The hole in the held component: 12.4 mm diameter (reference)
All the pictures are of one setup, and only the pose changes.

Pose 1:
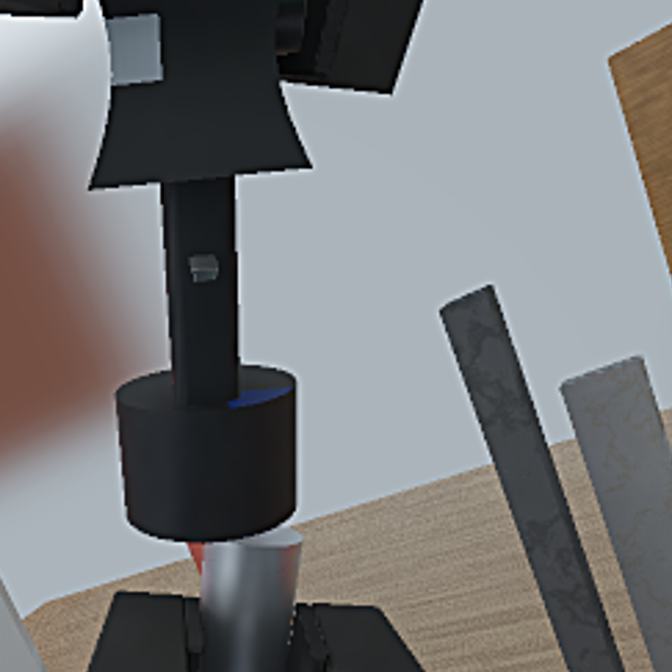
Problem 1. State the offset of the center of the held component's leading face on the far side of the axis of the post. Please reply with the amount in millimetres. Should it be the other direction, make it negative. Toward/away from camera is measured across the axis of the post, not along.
0
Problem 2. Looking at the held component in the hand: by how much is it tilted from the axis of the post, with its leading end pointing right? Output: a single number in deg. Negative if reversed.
7
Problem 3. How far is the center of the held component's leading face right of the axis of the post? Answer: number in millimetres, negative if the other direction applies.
-5
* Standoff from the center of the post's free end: 2 mm

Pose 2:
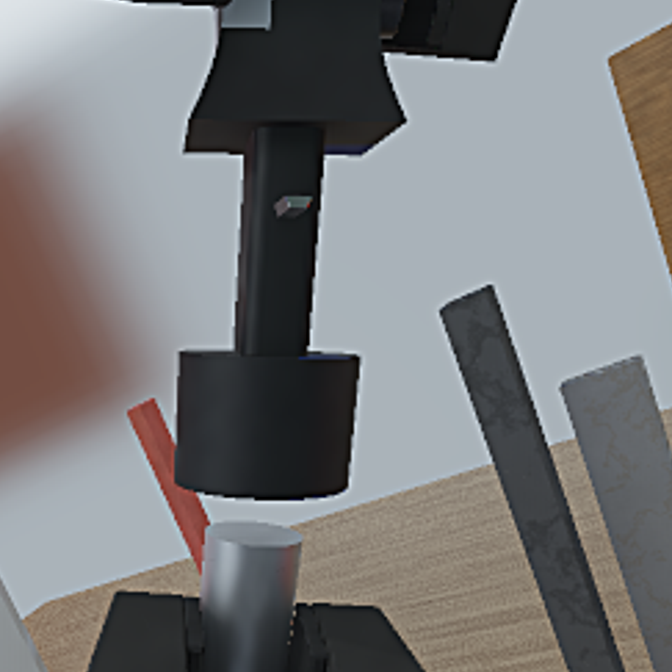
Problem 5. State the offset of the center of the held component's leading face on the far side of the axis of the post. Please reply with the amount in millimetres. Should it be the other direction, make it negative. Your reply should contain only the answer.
0
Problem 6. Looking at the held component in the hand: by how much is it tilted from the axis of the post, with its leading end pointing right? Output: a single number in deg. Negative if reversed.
2
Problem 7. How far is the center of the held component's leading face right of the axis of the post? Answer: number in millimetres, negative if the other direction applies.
0
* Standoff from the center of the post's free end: 6 mm

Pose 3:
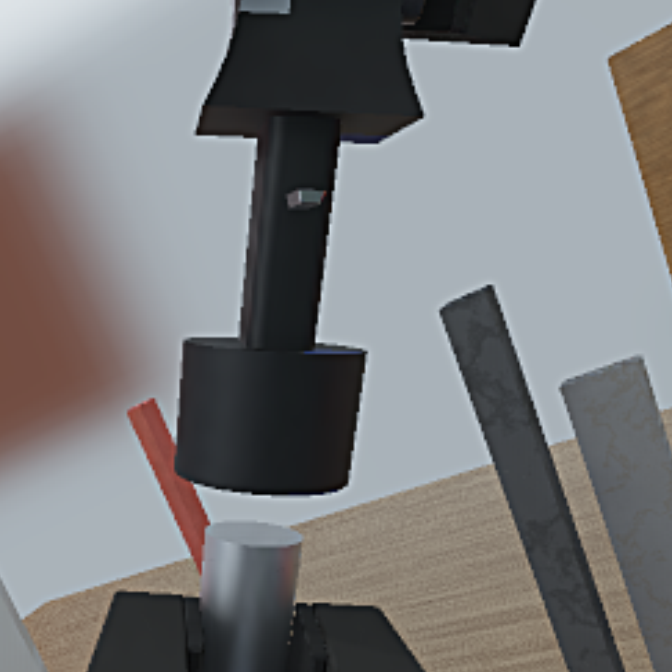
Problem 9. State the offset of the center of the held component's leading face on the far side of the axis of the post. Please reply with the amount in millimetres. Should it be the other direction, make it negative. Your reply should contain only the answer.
0
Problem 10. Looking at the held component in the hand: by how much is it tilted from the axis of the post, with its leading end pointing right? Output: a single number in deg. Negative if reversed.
0
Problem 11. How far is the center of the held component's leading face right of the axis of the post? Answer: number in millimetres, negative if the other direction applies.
0
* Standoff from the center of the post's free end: 7 mm

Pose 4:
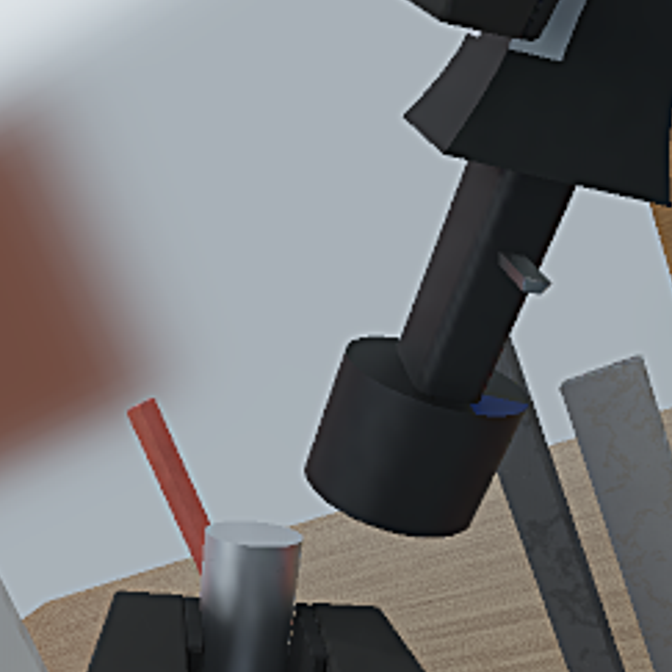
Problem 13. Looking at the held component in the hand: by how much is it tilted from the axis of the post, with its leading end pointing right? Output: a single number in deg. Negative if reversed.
-11
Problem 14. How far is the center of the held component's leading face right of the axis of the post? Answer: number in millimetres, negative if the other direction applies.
15
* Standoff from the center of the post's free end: 6 mm

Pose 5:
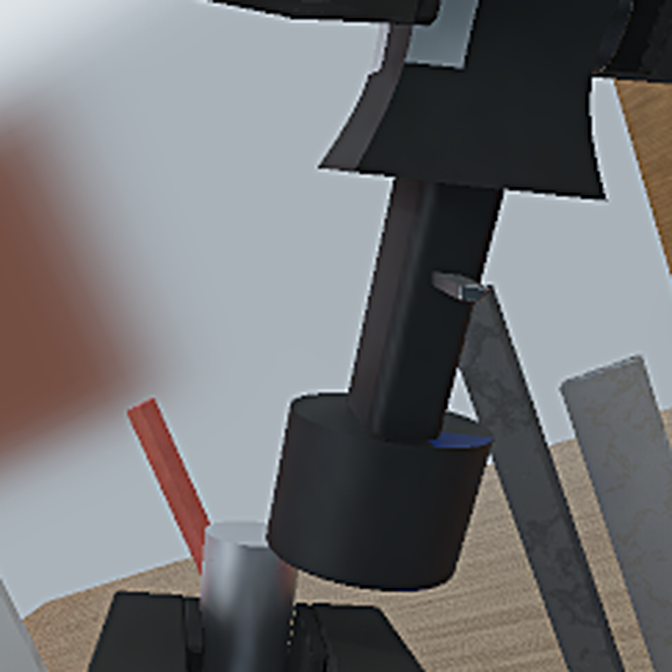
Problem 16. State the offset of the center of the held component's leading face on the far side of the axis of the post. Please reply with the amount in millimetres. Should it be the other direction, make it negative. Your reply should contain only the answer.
-9
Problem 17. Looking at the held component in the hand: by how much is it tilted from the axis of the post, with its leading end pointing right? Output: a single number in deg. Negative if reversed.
-4
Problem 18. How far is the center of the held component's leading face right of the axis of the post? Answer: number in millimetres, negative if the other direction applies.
12
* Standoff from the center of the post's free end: 1 mm

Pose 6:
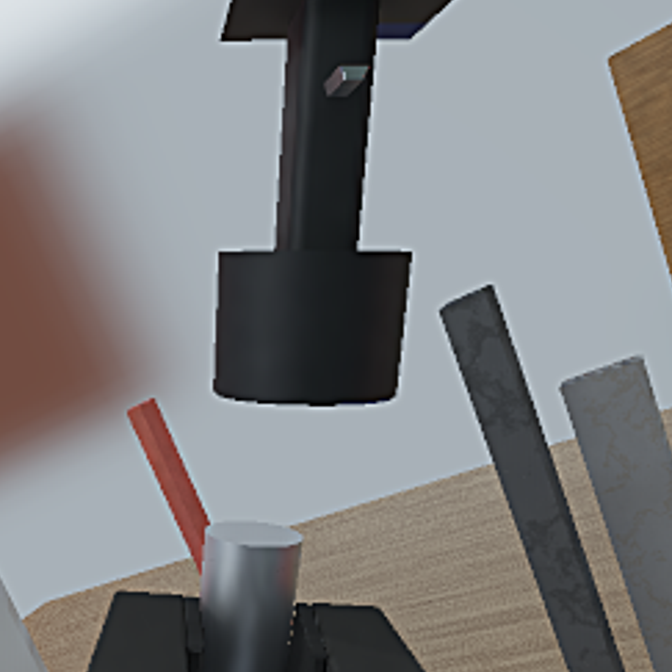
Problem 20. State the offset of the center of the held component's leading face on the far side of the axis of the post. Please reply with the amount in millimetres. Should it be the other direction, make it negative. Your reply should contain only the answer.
0
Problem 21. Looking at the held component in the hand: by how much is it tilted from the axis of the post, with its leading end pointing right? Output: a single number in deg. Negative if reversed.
3
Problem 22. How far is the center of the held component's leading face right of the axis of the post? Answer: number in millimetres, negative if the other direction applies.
4
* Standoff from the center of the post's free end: 16 mm

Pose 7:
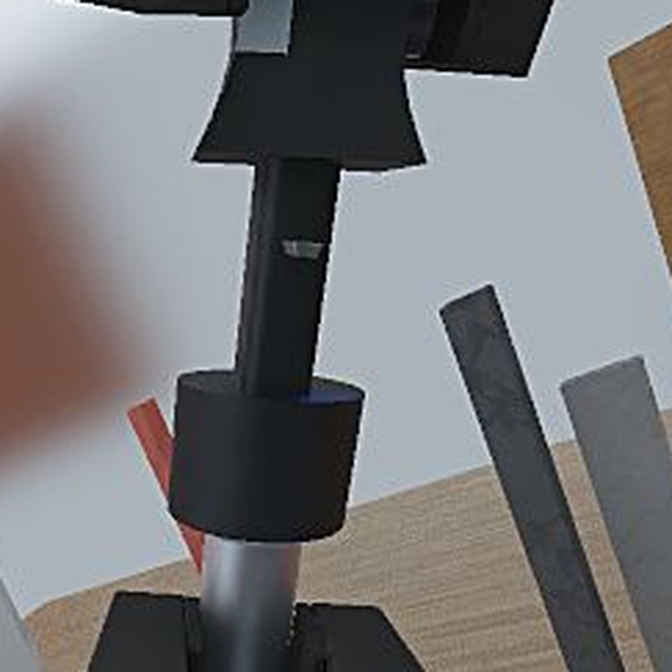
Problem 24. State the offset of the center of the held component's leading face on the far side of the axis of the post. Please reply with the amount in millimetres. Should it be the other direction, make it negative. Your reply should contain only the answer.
-4
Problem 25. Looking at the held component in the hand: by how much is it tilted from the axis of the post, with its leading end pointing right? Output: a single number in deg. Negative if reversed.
-1
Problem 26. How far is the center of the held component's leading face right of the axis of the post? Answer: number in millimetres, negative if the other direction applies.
0
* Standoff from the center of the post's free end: 3 mm

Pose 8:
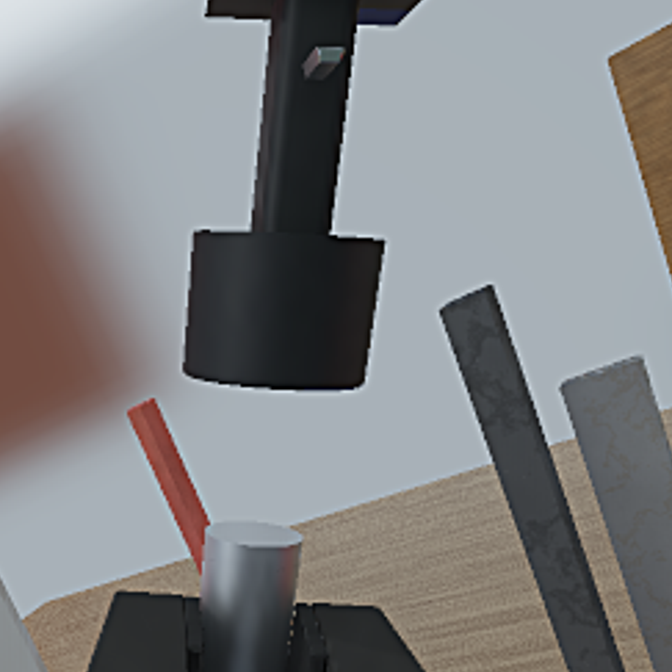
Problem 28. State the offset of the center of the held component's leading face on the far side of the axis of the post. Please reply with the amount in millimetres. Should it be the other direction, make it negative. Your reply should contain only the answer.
0
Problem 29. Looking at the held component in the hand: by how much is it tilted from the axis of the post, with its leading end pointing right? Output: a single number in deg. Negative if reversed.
0
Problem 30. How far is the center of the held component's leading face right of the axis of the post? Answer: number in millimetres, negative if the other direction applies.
0
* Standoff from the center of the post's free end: 18 mm
